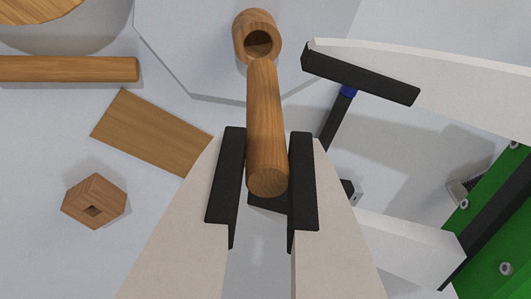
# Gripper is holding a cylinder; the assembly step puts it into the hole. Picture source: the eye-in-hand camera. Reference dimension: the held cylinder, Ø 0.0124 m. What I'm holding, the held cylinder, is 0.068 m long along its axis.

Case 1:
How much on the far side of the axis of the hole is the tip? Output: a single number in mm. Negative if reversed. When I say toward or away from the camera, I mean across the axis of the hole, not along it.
4.9
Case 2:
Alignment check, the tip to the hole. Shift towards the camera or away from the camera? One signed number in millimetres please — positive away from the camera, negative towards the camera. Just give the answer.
-4.9
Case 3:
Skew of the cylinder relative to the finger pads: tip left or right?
left
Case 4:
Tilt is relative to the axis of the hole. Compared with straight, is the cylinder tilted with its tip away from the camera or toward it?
It's tilted with its tip away from the camera.
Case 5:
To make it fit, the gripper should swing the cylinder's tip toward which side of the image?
Left
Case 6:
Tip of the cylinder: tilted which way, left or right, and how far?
5.5° to the right
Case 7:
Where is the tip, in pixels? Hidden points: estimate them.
[261, 71]
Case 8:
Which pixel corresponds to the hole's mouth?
[258, 45]
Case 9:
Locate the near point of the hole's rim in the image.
[254, 31]
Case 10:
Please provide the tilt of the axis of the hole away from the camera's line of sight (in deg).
25.4
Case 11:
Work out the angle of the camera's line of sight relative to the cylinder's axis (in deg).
25.9
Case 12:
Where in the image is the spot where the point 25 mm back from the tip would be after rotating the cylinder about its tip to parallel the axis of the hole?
[271, 104]
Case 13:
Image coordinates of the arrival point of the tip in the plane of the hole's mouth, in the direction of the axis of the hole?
[257, 56]
